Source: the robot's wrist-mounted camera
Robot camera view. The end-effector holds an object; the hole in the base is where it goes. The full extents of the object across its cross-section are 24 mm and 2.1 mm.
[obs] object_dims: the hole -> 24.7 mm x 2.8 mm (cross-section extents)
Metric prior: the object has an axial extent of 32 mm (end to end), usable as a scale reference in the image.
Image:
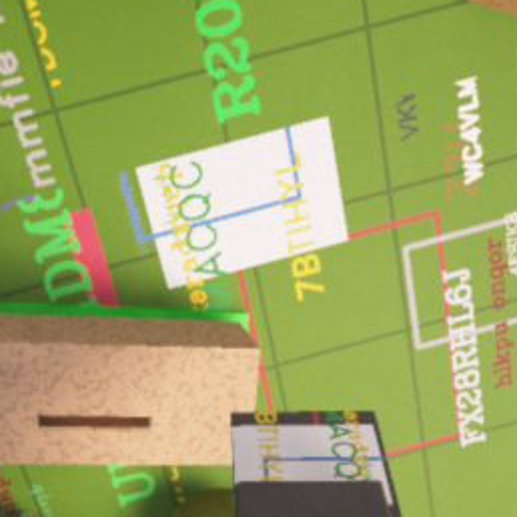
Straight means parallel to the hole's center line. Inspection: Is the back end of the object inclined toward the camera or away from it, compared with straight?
The back end is inclined 28° away from the camera.

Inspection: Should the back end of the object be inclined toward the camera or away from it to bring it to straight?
The back end should be inclined 28° toward the camera.

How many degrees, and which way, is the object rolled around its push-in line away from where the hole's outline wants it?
6° counterclockwise.

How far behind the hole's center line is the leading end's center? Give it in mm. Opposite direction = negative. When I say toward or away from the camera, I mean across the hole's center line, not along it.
-7.2

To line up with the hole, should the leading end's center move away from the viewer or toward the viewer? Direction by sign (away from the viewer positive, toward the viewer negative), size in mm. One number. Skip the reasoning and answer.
7.2

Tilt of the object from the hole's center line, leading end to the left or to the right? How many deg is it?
10° right

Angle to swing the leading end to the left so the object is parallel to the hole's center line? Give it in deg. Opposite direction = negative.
10

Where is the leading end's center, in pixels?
(301,414)

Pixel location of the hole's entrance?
(93,422)

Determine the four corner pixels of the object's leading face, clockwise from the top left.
(230,411), (374,409), (371,417), (230,418)

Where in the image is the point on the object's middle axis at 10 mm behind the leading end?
(308,464)

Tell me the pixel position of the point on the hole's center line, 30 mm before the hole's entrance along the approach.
(82,491)

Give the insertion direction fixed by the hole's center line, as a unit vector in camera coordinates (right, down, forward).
[-0.10, -0.31, 0.95]

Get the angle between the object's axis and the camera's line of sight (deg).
53

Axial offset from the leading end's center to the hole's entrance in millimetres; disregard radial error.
32.4 mm

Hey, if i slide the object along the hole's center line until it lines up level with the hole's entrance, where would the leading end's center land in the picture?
(261,358)

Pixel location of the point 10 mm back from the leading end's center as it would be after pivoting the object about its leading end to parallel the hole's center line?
(319,439)

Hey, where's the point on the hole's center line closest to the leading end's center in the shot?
(80,499)
